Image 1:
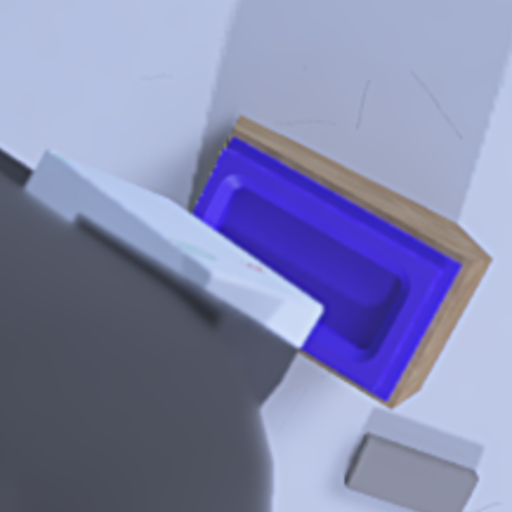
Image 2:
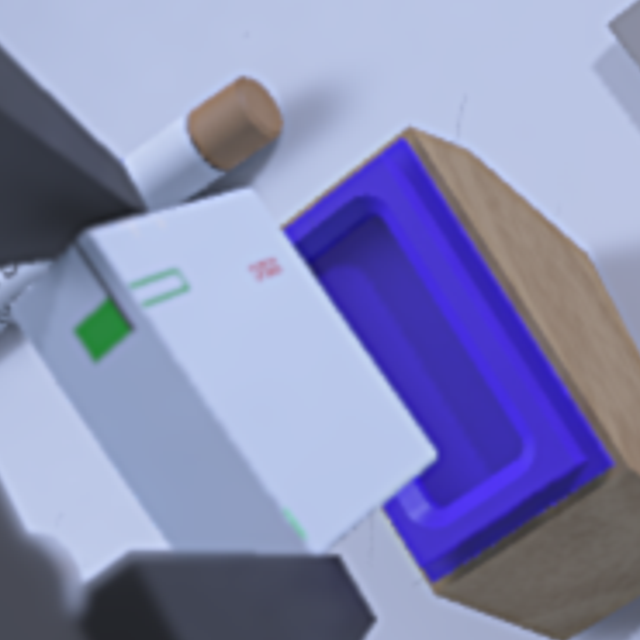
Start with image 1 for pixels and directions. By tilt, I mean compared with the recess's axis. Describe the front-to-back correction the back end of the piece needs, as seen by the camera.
Leaning toward the camera

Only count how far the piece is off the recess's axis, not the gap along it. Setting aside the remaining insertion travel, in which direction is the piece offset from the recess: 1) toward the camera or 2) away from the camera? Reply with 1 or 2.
2

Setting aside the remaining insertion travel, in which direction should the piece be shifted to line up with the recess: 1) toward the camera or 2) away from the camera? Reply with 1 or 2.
1

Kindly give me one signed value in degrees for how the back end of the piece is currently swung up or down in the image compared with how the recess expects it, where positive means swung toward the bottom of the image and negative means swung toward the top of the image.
-12°

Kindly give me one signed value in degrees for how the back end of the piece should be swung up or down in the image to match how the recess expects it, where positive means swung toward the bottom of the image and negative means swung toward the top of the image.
+12°

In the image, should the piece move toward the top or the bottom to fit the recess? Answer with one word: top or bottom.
top

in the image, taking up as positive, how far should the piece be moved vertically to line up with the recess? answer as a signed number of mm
+1 mm

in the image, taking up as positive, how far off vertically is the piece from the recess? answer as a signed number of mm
-1 mm
